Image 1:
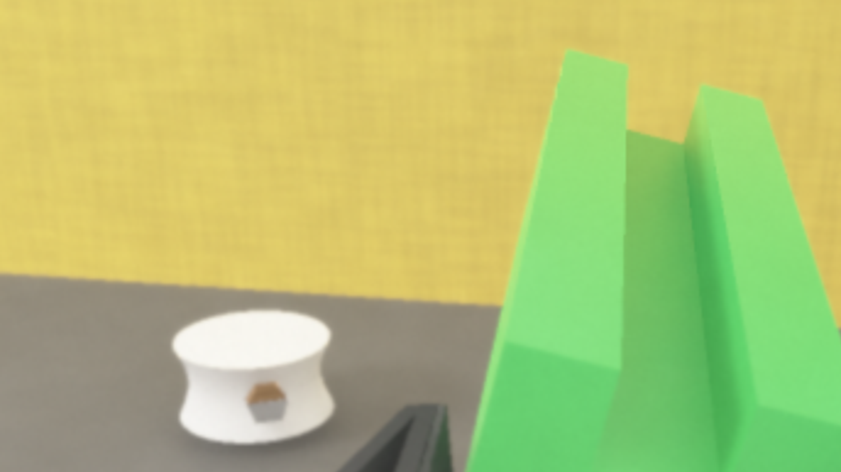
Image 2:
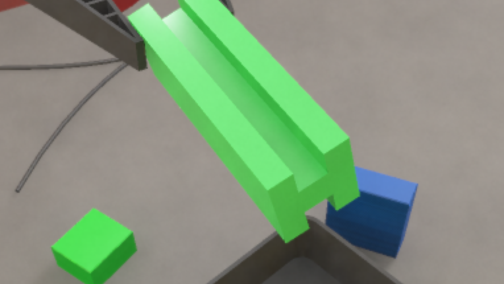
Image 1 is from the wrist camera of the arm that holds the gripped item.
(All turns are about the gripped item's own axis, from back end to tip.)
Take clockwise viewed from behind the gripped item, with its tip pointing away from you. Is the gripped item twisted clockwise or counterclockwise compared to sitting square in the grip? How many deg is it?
Clockwise, 17°

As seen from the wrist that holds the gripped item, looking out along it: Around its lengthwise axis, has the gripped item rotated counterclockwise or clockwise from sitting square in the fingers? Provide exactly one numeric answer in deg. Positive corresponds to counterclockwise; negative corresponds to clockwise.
-17
